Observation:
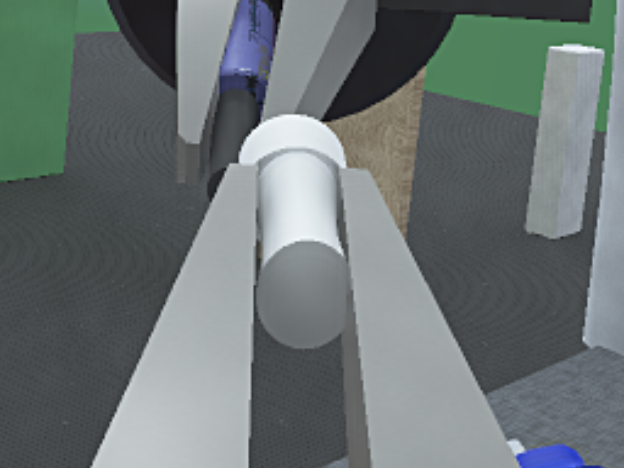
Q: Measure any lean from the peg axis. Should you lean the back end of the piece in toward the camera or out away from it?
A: away
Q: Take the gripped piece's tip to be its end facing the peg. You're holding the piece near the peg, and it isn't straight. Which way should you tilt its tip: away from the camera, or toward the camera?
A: toward
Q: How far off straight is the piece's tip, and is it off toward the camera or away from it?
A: 4.5°, away from the camera
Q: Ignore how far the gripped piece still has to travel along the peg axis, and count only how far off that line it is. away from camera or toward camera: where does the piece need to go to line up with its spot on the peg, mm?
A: away from camera, 9 mm
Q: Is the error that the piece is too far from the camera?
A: No
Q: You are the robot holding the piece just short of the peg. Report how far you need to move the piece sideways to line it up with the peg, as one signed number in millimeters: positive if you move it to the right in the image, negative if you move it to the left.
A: -8 mm
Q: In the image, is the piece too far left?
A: No
